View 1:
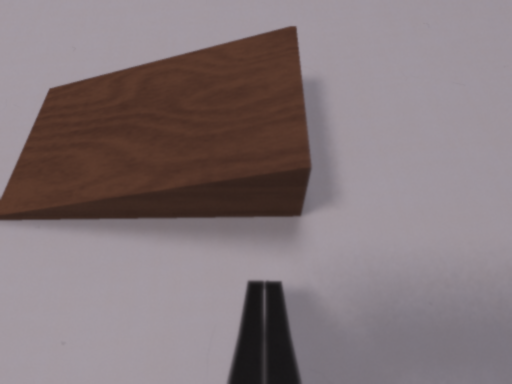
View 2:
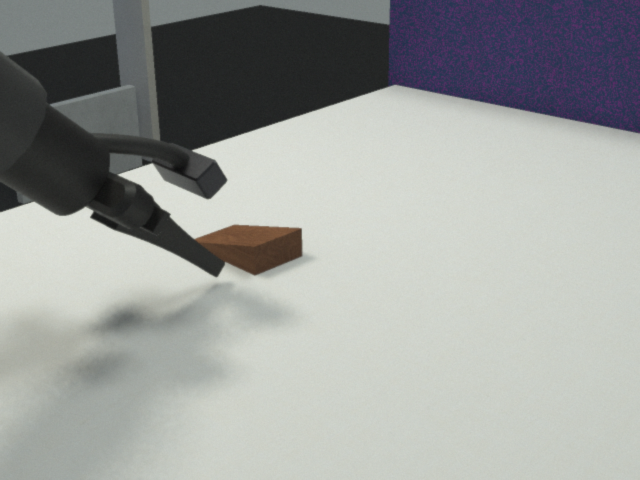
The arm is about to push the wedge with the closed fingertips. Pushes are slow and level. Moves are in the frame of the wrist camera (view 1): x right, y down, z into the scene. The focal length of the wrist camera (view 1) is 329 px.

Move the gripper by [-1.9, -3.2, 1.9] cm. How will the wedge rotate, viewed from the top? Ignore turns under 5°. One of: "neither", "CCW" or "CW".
neither
